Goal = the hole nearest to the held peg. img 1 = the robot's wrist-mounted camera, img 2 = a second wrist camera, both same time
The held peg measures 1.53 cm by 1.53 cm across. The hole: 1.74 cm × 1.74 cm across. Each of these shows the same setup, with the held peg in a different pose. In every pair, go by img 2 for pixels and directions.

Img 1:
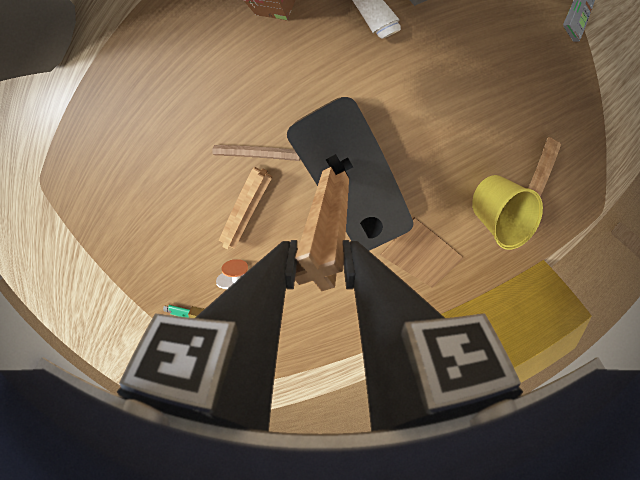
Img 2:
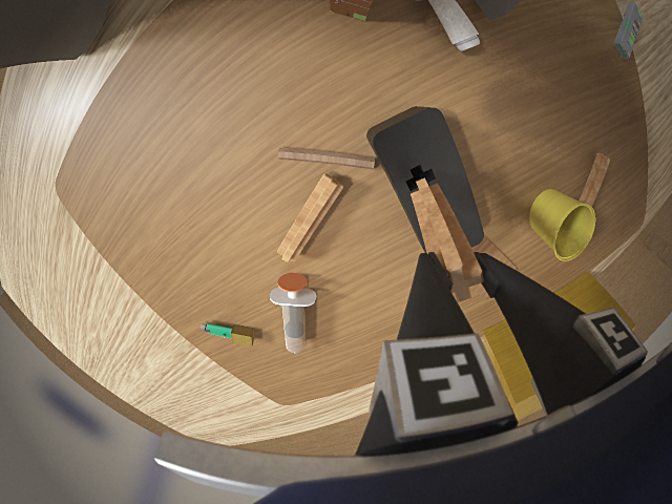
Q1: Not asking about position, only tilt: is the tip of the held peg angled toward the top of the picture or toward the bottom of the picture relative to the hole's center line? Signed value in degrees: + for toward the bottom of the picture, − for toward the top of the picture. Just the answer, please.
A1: -5
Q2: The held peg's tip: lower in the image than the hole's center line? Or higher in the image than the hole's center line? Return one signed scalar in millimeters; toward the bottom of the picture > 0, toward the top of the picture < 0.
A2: 1
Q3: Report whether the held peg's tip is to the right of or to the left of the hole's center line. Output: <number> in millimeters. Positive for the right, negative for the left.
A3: -3
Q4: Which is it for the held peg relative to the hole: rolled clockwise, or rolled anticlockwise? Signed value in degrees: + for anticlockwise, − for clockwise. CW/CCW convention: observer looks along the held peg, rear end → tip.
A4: -1
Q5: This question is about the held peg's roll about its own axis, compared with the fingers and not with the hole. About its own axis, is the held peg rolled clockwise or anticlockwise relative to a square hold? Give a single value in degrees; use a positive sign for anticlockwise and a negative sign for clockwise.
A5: 30
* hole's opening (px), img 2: (420, 179)
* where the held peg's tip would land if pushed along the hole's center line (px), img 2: (415, 181)

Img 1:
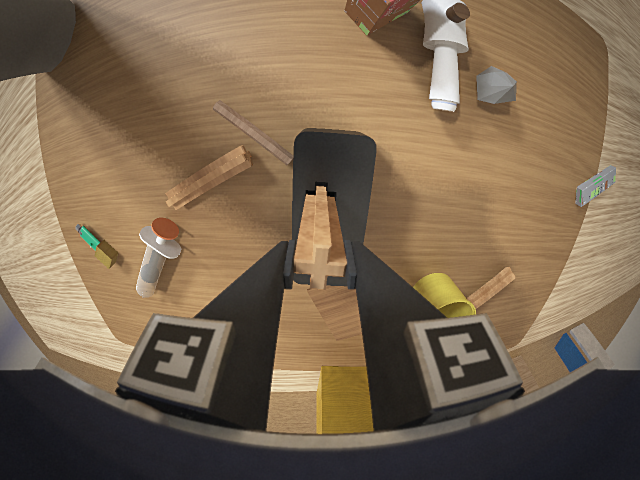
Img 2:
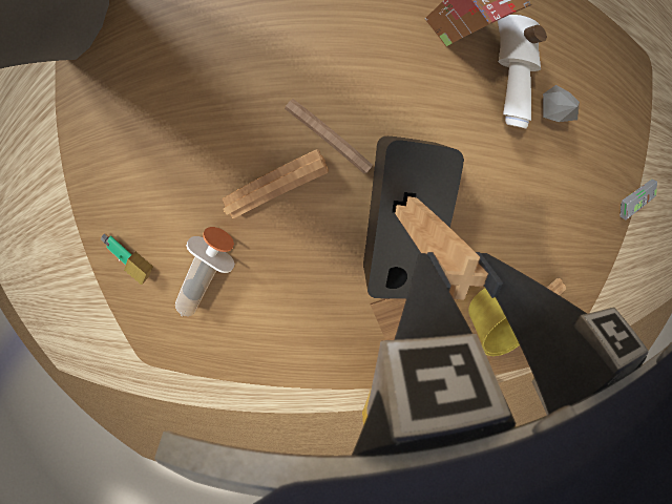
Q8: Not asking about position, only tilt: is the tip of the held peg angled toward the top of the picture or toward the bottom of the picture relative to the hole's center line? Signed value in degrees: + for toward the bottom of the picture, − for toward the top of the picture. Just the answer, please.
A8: 3
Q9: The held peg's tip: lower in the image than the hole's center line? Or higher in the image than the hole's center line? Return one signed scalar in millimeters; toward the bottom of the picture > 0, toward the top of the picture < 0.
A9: 0
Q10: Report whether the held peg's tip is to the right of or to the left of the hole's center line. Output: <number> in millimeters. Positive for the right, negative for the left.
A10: 0
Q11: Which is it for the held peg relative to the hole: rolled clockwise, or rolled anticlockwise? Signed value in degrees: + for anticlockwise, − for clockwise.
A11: -2
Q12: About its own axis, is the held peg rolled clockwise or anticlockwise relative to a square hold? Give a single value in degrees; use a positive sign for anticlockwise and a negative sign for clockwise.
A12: -6
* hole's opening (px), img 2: (407, 207)
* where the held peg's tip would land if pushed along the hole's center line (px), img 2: (407, 207)
